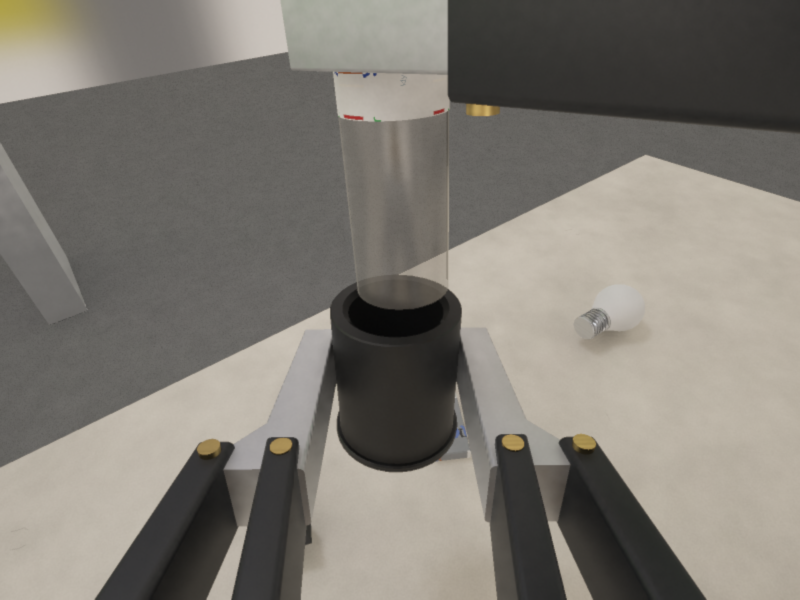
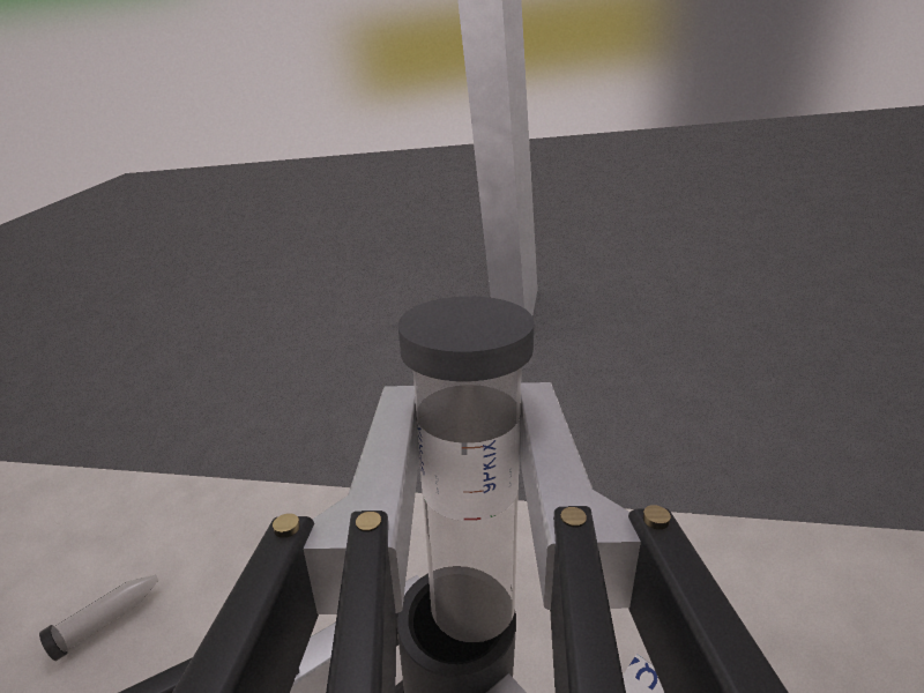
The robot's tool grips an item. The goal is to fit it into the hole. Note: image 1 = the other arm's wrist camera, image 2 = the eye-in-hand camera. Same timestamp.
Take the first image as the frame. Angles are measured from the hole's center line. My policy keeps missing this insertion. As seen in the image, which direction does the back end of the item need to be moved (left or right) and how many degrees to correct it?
Right, 2.8 degrees

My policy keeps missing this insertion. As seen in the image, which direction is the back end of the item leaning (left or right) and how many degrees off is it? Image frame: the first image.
Left, 2.8 degrees

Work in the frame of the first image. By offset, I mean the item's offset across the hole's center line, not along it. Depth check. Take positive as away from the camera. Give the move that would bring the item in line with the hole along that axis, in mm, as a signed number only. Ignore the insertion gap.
-5.2

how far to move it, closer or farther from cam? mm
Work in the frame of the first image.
closer, 5.2 mm

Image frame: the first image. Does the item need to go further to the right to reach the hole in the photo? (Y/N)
N

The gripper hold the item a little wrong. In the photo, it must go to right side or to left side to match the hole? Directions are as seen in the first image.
Left side
